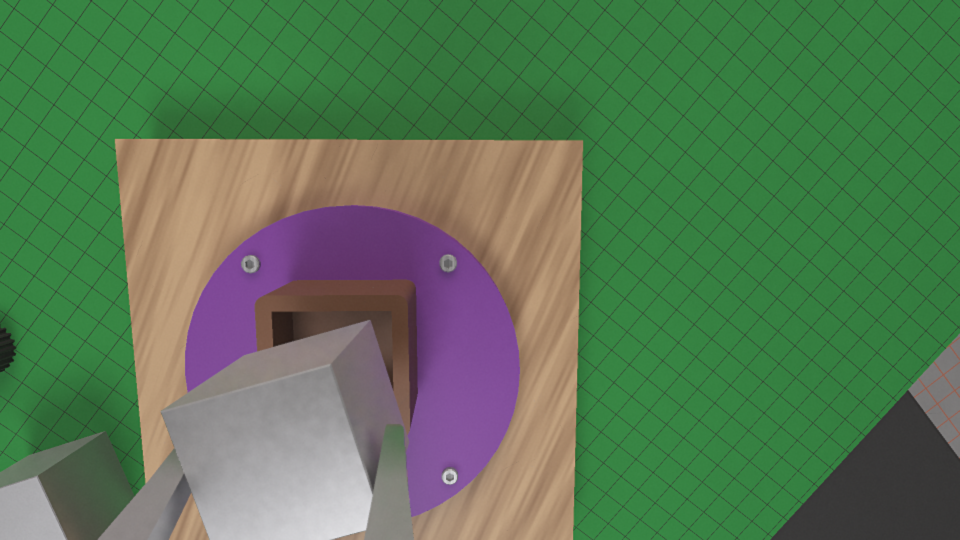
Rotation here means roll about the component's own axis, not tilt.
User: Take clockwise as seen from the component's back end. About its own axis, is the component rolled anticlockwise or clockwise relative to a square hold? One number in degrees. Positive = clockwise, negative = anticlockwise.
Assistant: -16

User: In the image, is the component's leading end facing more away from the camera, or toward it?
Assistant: away

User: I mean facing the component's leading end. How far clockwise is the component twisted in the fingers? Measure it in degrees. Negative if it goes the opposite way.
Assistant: +16
